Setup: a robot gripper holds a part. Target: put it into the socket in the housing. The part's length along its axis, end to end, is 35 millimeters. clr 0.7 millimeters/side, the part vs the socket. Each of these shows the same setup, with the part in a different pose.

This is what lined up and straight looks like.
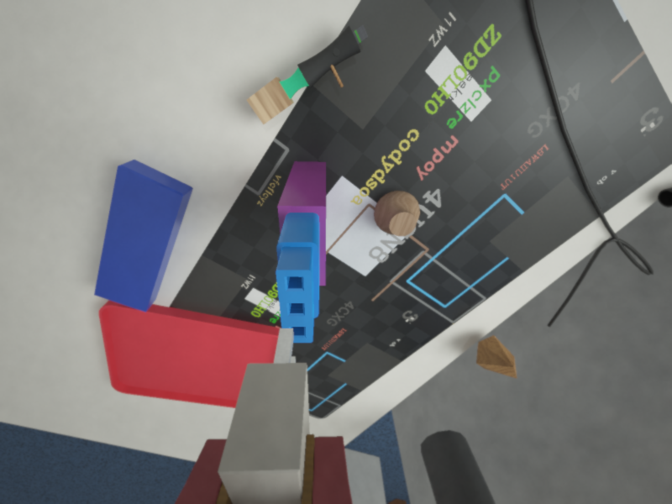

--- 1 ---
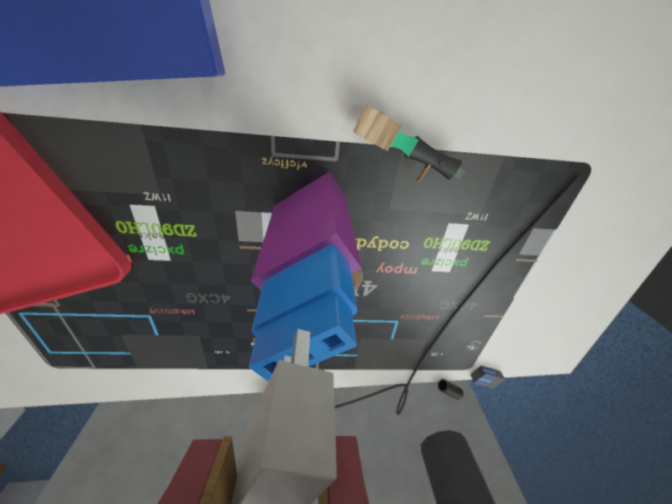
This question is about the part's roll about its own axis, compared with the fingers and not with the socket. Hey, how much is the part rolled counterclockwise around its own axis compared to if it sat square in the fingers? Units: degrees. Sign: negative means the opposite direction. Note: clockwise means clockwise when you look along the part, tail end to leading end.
-21.3
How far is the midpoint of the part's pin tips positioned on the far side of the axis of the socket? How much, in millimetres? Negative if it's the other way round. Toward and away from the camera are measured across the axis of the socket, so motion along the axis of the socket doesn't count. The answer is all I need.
-5
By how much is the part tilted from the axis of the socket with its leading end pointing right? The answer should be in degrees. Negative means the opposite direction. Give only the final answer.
1.5
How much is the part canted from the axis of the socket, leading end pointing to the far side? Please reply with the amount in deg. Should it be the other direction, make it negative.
2.1
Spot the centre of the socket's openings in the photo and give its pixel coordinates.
(301, 356)
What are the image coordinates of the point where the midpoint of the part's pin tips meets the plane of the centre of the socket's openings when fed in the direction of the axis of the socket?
(290, 345)

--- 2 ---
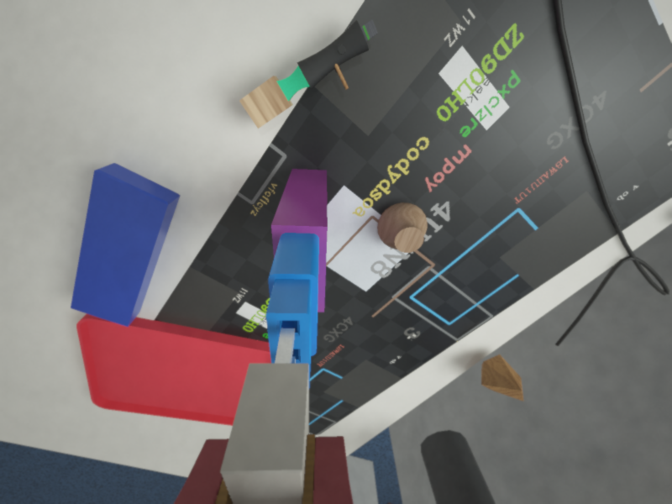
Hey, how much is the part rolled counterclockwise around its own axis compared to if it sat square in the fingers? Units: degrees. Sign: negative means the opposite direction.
-1.3
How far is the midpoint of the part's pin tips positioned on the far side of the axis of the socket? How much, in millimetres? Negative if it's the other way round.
0
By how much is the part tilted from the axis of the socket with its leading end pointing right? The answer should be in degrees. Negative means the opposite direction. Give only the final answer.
0.0
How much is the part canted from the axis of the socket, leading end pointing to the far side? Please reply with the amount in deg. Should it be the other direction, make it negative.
0.0
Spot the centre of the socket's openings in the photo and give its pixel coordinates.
(289, 356)
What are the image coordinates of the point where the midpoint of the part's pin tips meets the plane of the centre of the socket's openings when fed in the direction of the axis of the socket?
(290, 355)

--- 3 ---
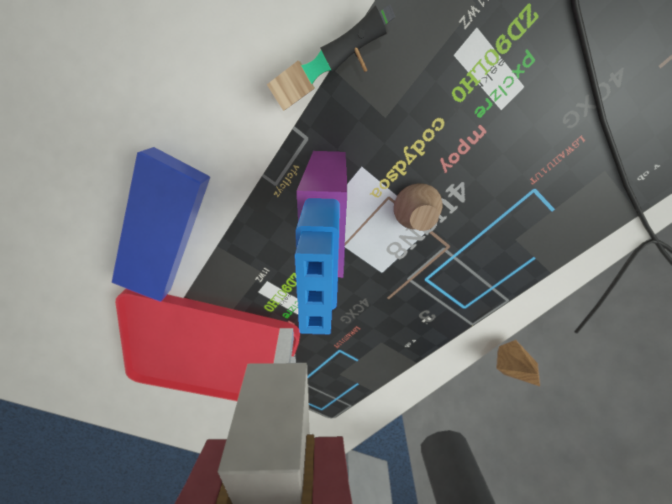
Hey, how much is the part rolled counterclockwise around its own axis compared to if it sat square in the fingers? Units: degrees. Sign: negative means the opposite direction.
0.0
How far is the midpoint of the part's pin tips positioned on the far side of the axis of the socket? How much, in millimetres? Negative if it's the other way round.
9
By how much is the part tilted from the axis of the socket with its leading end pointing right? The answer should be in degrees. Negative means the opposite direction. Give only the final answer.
-3.0
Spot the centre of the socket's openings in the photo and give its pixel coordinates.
(314, 297)
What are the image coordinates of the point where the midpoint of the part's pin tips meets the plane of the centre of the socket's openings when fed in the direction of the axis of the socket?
(298, 314)

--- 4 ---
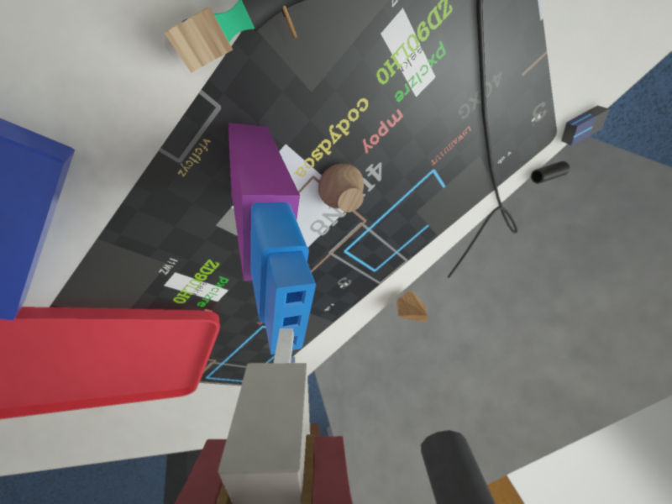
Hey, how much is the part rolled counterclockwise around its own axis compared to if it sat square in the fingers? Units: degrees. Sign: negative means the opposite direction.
0.0
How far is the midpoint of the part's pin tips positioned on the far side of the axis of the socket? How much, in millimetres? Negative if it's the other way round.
1
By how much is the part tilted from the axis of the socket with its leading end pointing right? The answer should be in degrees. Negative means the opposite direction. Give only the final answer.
16.9
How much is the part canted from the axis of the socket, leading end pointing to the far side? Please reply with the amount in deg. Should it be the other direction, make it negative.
12.3
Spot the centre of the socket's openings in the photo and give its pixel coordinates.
(291, 322)
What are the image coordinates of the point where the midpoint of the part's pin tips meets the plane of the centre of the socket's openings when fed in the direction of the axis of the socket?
(281, 327)

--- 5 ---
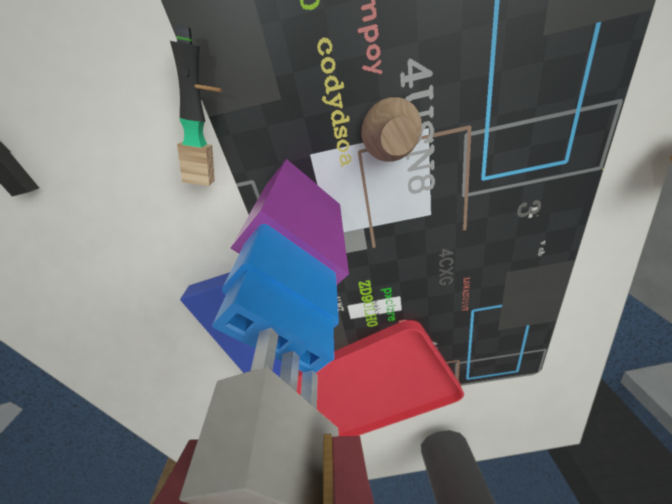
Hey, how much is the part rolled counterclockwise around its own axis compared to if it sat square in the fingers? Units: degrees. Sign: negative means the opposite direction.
25.9
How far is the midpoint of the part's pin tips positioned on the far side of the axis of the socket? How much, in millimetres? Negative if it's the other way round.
3
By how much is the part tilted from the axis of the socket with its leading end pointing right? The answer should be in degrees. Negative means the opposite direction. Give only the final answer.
-0.8
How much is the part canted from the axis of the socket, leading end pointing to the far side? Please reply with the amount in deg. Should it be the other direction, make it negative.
-6.1
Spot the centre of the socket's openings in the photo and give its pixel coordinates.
(276, 343)
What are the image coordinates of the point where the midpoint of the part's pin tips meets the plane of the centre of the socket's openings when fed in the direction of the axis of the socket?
(291, 351)

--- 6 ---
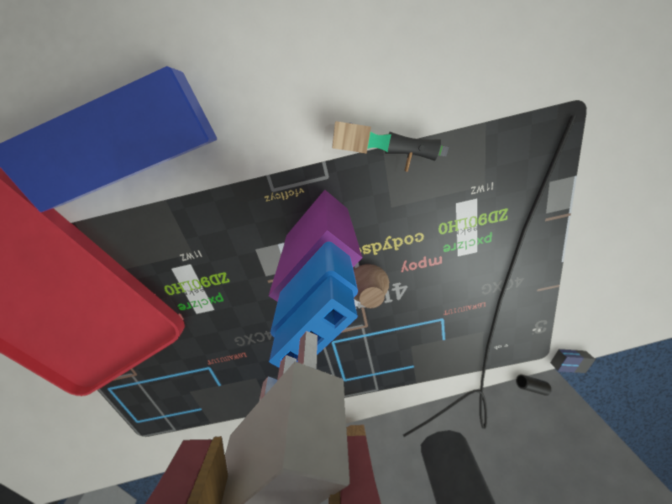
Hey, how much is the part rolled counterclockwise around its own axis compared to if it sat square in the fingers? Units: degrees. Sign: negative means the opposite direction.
-31.6
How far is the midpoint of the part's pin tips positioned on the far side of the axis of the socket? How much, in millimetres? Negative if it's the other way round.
-4
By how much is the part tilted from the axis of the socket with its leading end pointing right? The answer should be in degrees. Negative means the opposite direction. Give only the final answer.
0.1
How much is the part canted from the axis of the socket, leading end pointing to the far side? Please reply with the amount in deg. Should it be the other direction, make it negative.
-6.4
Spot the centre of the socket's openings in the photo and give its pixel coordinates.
(311, 339)
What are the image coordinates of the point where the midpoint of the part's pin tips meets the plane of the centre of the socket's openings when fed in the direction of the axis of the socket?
(292, 330)

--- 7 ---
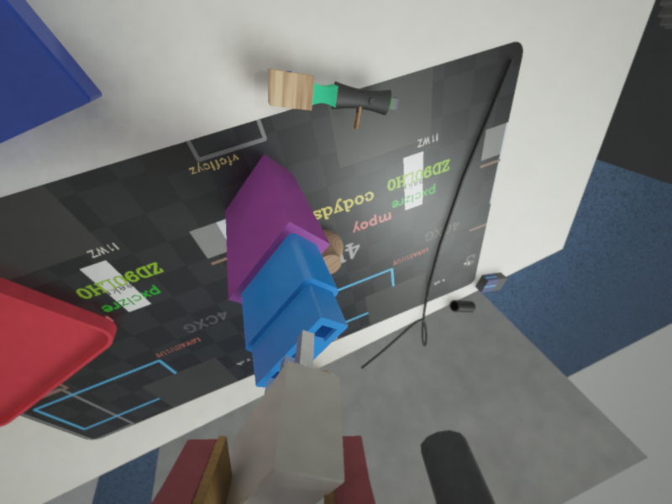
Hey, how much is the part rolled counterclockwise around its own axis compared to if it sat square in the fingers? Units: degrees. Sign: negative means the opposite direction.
-27.2
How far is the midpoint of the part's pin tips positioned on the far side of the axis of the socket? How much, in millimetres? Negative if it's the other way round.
-5
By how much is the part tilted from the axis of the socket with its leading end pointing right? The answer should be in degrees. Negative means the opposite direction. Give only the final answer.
16.2
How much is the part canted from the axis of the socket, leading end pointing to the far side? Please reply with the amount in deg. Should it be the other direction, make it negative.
7.4
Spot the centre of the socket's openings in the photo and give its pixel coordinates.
(300, 356)
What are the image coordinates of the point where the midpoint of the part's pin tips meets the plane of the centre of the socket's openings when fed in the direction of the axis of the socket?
(286, 351)
